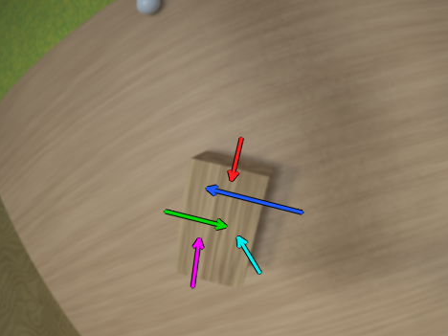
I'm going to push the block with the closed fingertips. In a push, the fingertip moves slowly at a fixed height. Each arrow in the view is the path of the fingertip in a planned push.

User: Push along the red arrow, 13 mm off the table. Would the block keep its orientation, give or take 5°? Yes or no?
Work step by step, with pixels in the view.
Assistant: The push goes from (241, 138) to (231, 179).
In the view, it goes mostly down.
The center of mass is at (222, 218).
The push's line passes through the center of mass.
Pushing down, through the center of mass, slides it with almost no turn.
Answer: Yes
